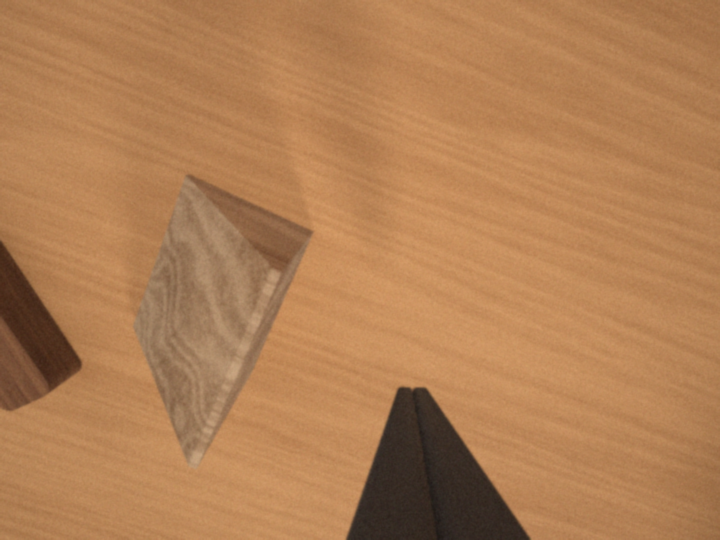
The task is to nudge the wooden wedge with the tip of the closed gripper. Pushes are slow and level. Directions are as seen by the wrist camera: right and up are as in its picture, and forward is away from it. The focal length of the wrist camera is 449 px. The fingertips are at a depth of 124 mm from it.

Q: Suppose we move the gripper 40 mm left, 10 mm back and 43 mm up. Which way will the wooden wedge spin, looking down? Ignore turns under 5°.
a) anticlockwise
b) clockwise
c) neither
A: a
